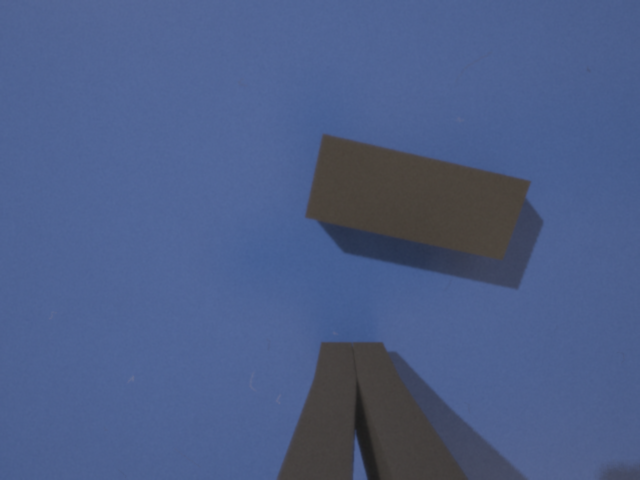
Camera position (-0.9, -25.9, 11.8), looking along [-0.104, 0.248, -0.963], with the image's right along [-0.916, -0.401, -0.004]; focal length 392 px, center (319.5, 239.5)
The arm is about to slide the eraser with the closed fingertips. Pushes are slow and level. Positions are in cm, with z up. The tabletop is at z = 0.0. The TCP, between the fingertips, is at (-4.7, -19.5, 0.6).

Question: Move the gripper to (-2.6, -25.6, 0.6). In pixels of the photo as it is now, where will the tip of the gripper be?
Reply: (373, 165)

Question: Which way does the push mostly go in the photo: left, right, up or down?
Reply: up

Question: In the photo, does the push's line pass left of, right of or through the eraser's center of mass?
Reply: Left of it

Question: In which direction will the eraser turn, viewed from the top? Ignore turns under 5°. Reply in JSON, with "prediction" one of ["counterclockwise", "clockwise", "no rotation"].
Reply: {"prediction": "clockwise"}
